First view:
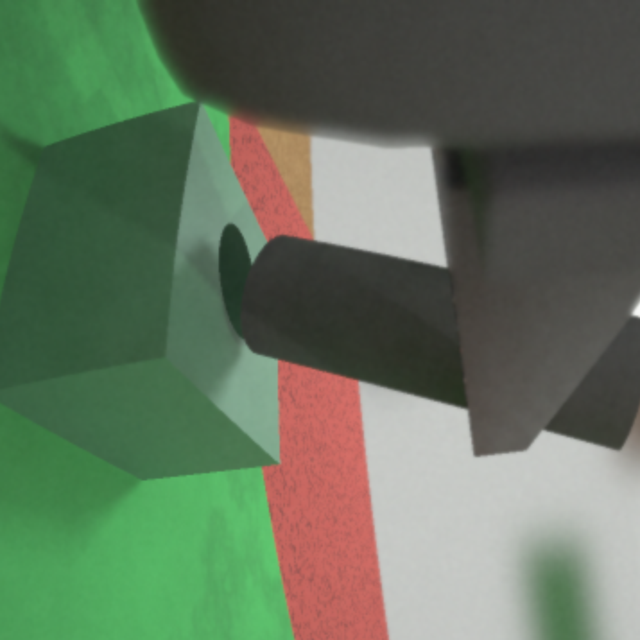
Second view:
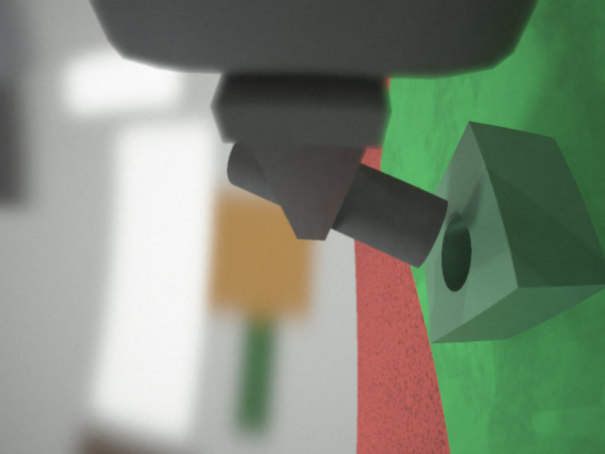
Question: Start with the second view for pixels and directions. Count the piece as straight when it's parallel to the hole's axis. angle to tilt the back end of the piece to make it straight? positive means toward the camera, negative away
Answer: +11°

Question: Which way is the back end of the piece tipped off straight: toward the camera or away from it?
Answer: The back end is tipped away from the camera.

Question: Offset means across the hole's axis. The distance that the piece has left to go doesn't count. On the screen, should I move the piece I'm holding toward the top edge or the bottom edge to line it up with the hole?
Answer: bottom

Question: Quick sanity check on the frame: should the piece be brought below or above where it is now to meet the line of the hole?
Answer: Below

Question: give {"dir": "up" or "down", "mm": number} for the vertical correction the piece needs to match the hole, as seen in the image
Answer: {"dir": "down", "mm": 6.8}

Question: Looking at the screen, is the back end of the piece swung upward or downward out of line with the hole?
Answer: upward

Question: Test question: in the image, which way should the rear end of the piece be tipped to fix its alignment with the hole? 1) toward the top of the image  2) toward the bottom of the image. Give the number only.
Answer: 2

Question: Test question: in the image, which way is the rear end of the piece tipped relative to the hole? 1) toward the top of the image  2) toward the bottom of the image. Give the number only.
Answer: 1

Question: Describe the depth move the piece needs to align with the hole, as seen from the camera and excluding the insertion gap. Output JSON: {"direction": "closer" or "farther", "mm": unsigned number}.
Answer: {"direction": "closer", "mm": 1.3}

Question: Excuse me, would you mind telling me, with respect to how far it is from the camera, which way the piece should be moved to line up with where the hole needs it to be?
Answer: Nearer the camera

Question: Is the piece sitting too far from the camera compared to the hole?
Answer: Yes
